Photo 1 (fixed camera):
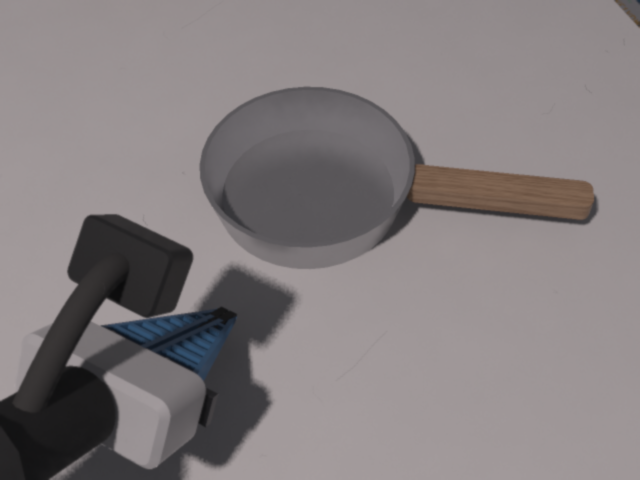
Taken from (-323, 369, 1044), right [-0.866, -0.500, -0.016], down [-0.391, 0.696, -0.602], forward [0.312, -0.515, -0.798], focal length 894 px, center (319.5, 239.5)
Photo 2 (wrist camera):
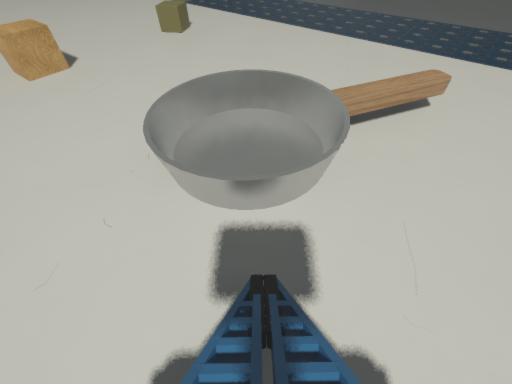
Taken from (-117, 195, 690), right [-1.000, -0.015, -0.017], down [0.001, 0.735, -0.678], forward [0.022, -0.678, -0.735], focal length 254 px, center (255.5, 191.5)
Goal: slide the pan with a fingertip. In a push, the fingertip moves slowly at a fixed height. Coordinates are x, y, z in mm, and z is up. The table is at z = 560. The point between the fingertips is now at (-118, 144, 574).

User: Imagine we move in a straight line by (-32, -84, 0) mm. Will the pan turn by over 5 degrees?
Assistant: Yes

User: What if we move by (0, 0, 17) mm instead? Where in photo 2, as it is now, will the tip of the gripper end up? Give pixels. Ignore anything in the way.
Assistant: (263, 264)
